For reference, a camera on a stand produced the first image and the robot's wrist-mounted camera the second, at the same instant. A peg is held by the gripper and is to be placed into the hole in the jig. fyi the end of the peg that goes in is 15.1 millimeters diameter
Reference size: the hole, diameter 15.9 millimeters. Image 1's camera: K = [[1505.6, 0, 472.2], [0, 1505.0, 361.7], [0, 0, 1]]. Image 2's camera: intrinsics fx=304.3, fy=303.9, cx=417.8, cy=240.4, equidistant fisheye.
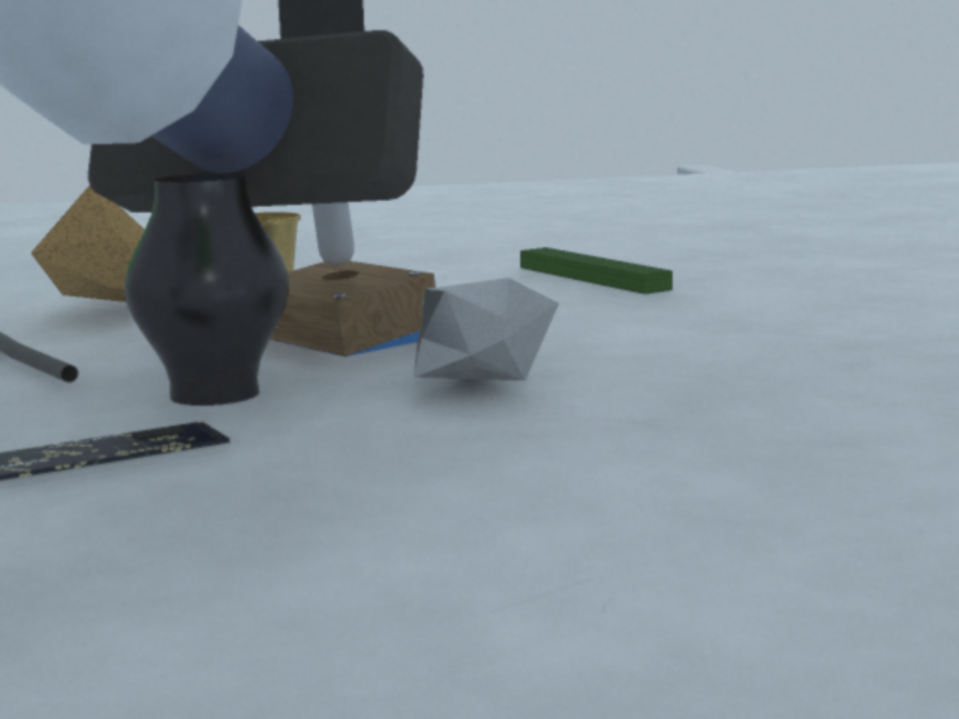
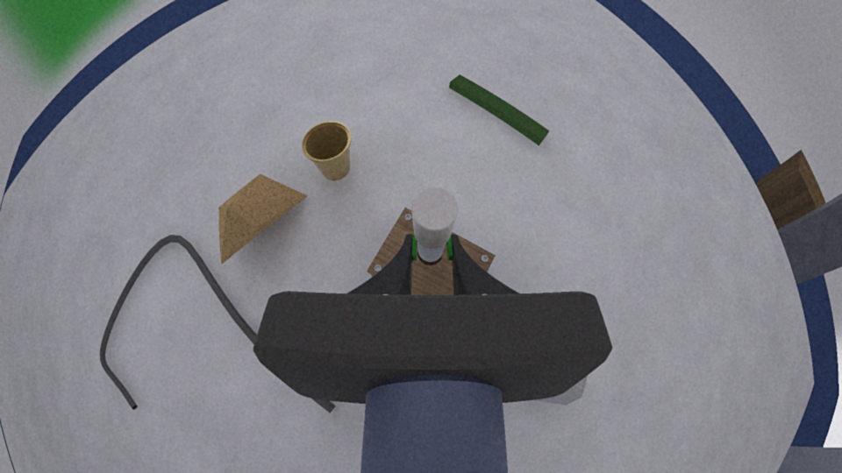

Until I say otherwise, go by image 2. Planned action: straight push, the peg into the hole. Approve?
Yes. It's lined up and straight, so slide it straight in.
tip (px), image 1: [339, 265]
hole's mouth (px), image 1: [340, 275]
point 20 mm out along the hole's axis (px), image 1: [333, 228]
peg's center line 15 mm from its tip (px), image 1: [333, 230]
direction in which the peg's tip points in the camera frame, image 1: [0.11, 0.95, 0.29]
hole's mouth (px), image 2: [430, 253]
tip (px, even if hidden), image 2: [430, 251]
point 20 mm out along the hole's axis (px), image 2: [430, 246]
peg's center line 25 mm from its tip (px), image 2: [431, 242]
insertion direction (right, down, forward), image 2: [0.02, 0.23, 0.97]
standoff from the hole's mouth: 4.2 mm
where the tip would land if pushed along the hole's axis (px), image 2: [430, 253]
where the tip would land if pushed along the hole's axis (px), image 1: [340, 275]
